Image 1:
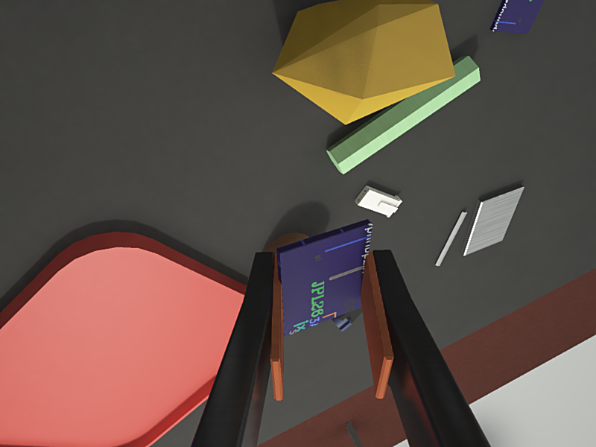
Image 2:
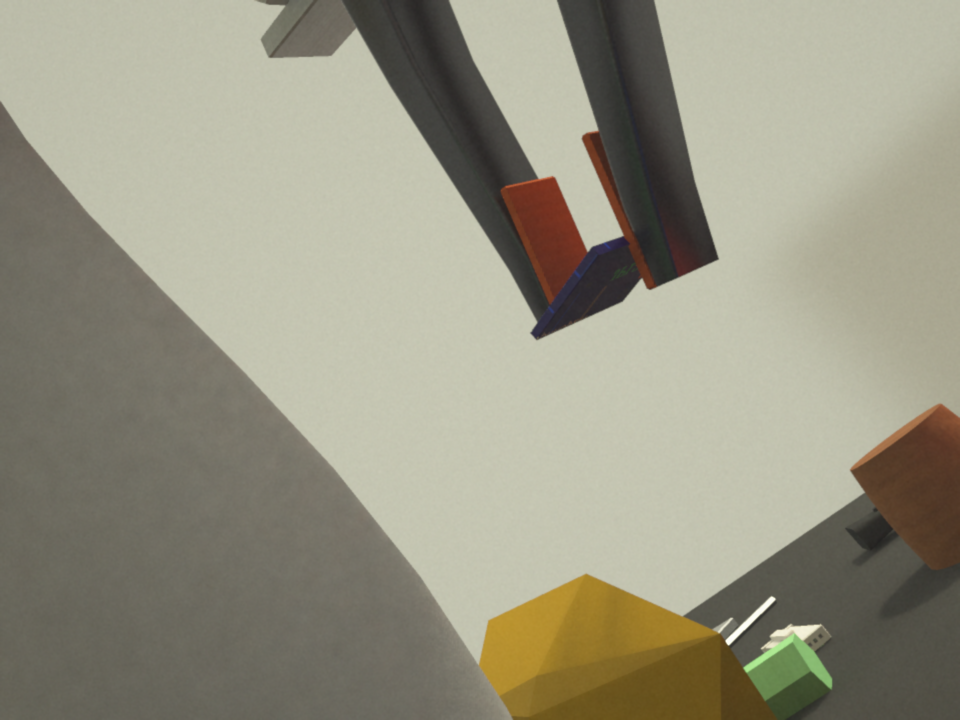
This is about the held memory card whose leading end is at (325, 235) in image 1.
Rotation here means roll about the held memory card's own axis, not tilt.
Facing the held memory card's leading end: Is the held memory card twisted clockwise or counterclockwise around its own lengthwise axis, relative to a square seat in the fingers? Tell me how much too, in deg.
24° counterclockwise
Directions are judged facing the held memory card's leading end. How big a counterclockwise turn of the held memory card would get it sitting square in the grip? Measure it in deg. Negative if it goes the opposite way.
-24
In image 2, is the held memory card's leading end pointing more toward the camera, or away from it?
toward
